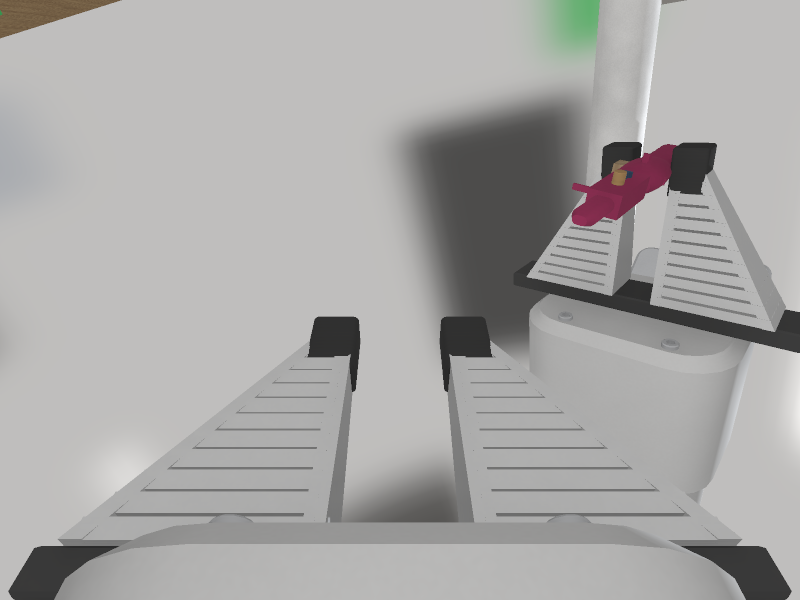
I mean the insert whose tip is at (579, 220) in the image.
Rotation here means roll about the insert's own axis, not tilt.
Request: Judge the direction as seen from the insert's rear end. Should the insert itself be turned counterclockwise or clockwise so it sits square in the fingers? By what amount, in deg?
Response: 10° clockwise

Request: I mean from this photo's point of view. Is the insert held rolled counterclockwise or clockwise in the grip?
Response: Clockwise

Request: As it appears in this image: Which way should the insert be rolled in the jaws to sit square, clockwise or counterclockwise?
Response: Counterclockwise

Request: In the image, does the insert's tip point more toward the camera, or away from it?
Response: Toward
